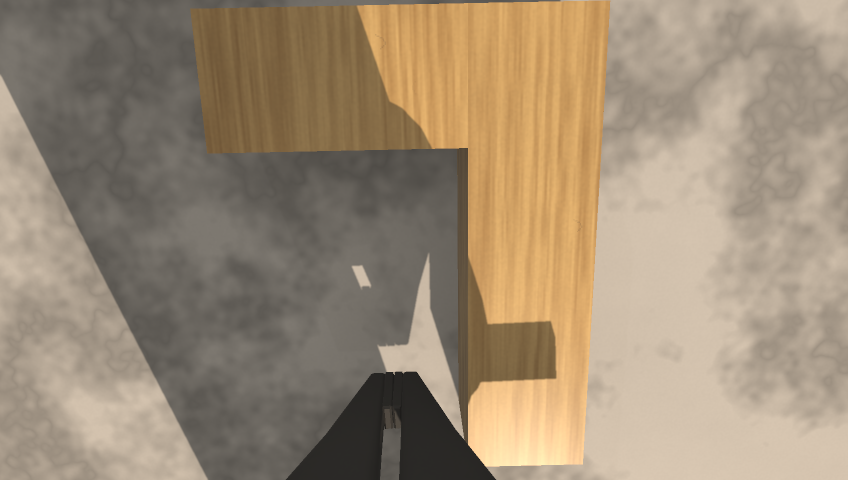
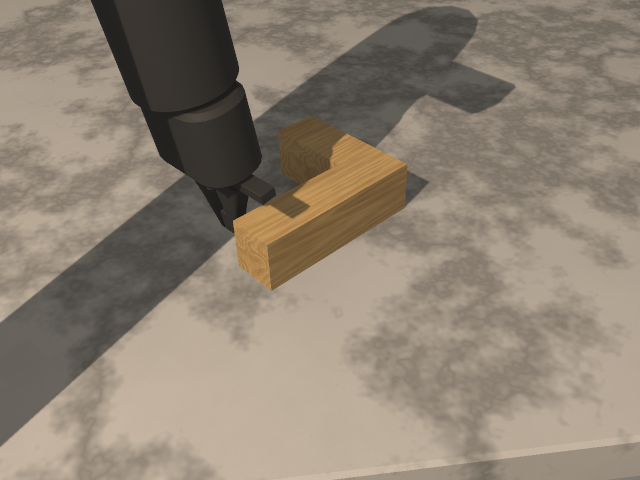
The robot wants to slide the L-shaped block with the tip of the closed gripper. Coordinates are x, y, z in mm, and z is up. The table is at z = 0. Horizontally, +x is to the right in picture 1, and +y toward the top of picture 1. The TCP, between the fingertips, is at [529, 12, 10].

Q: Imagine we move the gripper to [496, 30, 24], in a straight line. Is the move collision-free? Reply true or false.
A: true

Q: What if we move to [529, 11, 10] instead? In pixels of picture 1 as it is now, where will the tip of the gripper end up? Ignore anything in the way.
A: [394, 384]

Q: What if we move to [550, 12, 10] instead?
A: [472, 381]
